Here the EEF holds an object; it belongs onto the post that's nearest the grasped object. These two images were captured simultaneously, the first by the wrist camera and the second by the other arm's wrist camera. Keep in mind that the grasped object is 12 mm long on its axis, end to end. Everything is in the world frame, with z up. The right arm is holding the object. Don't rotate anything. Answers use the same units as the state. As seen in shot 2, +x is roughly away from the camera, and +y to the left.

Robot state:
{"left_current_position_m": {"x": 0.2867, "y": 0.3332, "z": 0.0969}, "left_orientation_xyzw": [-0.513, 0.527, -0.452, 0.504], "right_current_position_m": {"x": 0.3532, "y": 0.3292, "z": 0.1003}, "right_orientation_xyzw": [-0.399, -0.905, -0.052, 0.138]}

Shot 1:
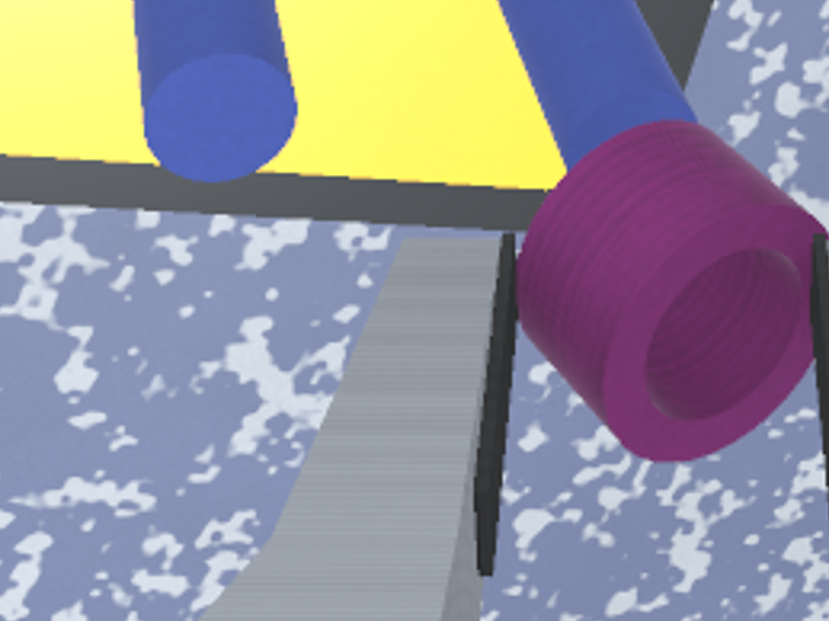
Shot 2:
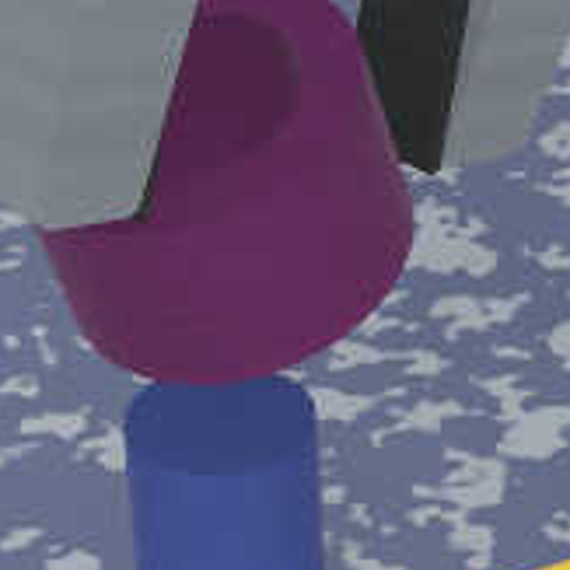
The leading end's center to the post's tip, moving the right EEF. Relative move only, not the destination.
{"x": -0.0027, "y": 0.0017, "z": -0.0094}
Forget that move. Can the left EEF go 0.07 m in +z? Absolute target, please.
{"x": 0.2867, "y": 0.3332, "z": 0.1669}
